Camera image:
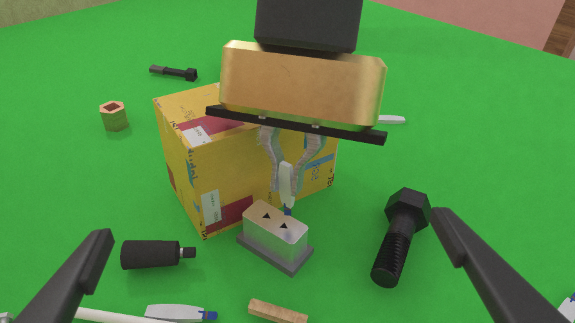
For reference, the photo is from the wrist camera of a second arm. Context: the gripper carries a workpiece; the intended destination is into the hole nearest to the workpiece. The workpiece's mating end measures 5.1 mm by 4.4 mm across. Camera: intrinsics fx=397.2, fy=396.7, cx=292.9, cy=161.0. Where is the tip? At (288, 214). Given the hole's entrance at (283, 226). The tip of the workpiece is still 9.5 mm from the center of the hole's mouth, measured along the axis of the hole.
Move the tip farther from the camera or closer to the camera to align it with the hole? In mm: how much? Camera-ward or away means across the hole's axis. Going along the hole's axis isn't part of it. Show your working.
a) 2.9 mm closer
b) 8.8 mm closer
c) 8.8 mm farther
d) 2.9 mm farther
Tip at (288, 214), hole at (283, 226)
Gap along the axis ≈ 9.5 mm
Pushed straight in, it lands at (287, 223)
Its miss has a component of 3.0 px farther from the camera
Scale that way ≈ 1.05 px/mm
Offset = 3.0 / 1.05 = 2.9 mm
=> a
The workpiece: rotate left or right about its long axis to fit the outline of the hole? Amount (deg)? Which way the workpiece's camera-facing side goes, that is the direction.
Hard to tell from this view: somewhere between 9° left and 35° right. A closer look or another angle would help.
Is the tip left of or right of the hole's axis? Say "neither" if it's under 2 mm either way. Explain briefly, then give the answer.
Tip at (288, 214), hole at (283, 226)
Gap along the axis ≈ 9.5 mm
Pushed straight in, it lands at (287, 223)
Its miss has a component of 3.9 px right
Scale that way ≈ 1.39 px/mm
Offset = 3.9 / 1.39 = 2.8 mm
=> Right
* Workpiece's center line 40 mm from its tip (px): (286, 171)
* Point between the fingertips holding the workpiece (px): (285, 191)
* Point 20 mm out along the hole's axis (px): (284, 206)
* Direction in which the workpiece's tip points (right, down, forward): [0.02, 0.77, 0.64]
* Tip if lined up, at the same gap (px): (284, 217)
